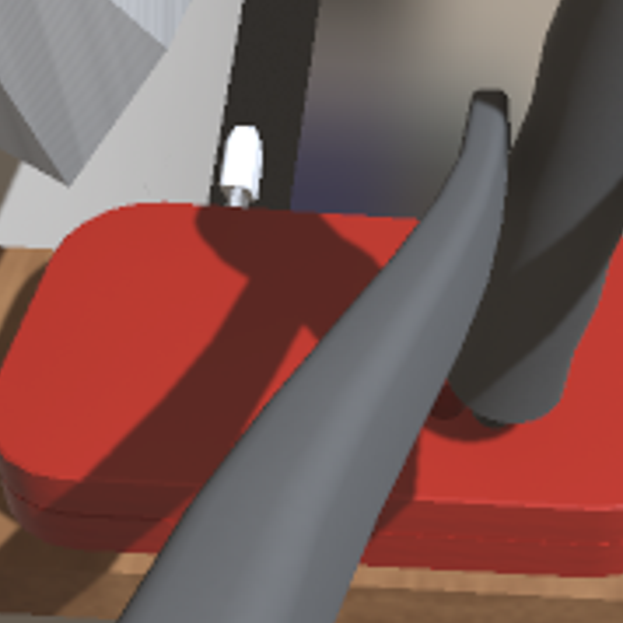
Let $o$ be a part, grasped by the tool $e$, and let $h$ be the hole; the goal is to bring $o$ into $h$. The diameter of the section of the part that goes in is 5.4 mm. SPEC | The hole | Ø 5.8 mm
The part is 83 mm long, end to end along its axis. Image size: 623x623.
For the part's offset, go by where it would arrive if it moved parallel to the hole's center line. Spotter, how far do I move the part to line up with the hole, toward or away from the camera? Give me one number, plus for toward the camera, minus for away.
-1.8 mm

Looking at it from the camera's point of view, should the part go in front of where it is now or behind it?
behind

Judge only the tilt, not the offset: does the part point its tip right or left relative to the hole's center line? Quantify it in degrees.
10° left
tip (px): (491, 411)
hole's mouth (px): (444, 401)
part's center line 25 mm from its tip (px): (538, 278)
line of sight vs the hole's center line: 40°

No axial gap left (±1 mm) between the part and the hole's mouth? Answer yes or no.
yes
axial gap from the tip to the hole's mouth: 0.6 mm
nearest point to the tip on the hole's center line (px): (444, 398)
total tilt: 10°
